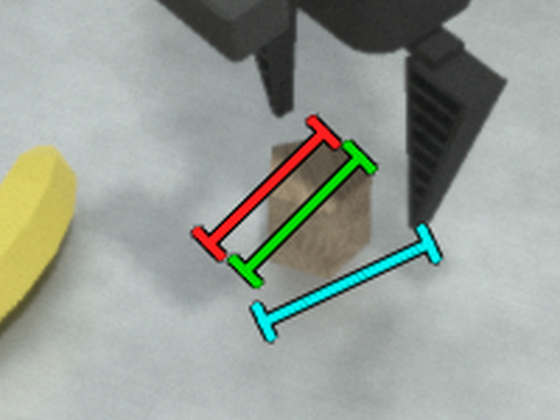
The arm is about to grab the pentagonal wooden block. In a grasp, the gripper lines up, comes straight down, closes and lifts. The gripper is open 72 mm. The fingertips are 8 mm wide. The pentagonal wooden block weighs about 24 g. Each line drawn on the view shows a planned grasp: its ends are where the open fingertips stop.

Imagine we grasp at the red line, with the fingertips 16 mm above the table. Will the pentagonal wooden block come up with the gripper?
No
